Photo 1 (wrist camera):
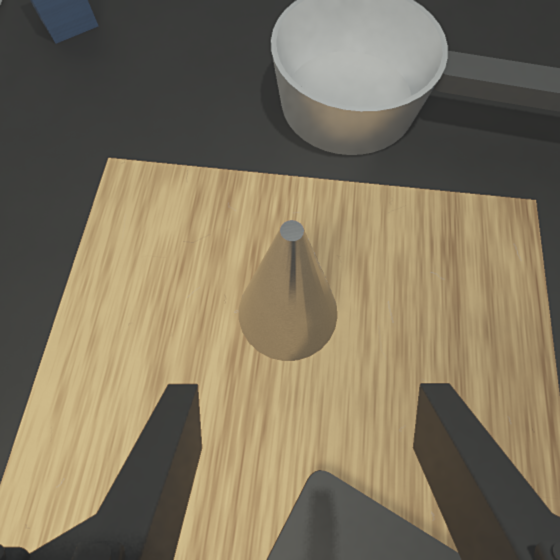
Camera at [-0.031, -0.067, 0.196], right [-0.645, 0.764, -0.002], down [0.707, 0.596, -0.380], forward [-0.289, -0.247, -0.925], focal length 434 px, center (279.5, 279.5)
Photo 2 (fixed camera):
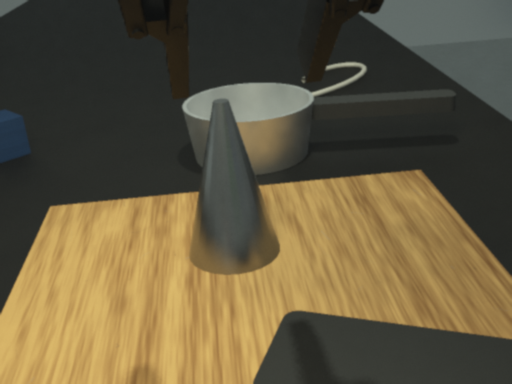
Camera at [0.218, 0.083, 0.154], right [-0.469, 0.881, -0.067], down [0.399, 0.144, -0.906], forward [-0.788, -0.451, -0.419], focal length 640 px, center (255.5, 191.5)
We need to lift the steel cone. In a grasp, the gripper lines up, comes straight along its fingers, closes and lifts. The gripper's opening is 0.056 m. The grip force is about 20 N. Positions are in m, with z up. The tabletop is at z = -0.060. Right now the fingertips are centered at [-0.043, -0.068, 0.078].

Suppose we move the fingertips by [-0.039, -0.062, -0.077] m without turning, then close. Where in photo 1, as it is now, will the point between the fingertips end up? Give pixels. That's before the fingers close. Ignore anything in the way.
[249, 280]

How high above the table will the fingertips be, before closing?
0.061 m

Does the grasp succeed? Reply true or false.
false

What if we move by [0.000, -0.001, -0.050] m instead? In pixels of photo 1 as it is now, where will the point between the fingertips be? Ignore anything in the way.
[297, 426]

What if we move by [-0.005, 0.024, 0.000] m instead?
[395, 465]
